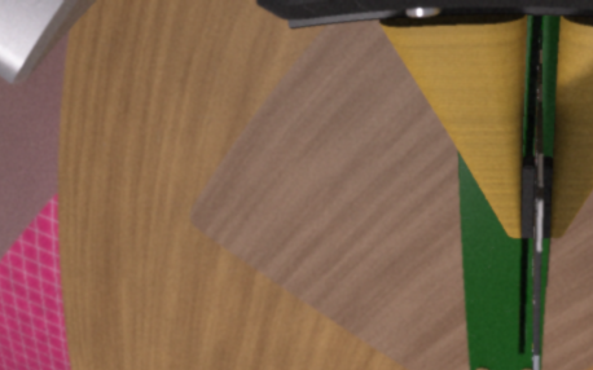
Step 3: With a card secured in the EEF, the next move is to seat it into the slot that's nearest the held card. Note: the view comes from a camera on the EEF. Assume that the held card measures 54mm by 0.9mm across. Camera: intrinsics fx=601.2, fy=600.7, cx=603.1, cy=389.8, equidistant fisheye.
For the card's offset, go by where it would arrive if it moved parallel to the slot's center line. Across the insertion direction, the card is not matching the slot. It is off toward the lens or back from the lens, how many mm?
Back from the lens, 1.3 mm.

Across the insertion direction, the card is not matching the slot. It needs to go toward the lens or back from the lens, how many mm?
Toward the lens, 1.3 mm.

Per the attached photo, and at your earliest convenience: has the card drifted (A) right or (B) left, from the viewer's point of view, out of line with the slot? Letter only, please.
A
